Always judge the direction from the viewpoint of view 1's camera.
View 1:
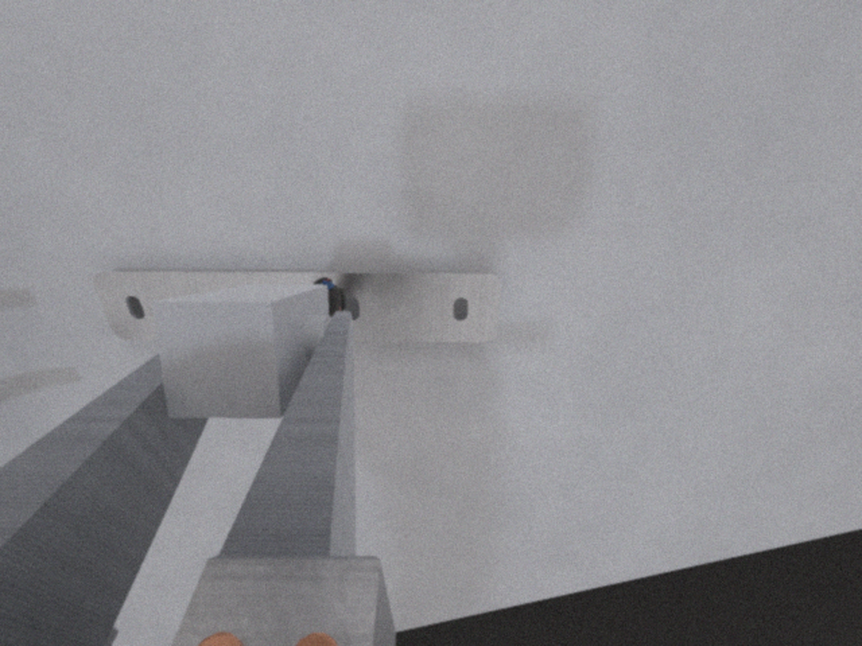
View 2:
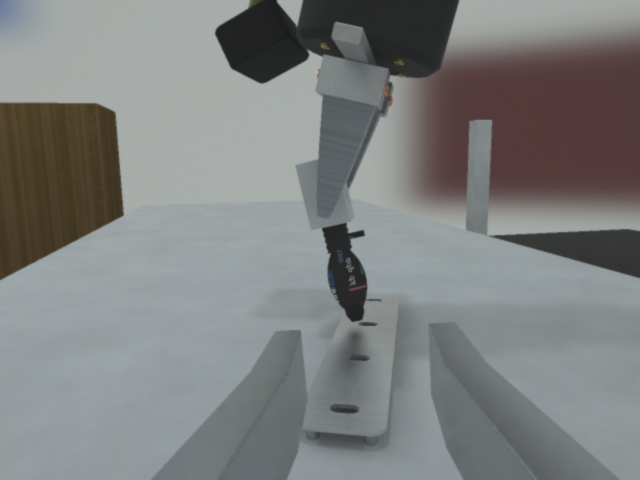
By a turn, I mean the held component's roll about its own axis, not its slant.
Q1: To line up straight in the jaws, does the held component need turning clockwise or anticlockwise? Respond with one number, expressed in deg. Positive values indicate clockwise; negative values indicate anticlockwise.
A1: 0

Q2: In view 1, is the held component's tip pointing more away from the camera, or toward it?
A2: Away
